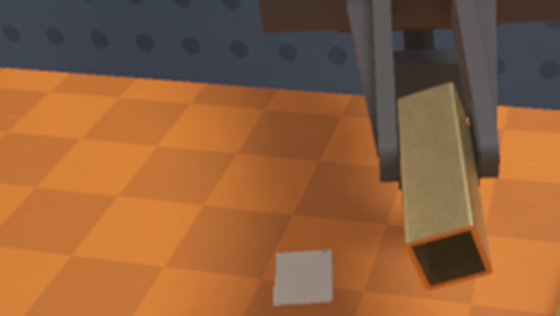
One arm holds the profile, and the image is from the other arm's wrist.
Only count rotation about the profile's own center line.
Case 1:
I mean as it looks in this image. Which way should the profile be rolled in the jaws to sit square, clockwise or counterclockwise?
Clockwise
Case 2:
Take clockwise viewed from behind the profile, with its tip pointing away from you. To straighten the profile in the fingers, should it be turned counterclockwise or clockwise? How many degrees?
Counterclockwise, 18.0 degrees
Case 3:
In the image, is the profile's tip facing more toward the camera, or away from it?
Toward
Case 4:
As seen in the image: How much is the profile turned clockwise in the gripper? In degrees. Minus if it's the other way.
-18.0
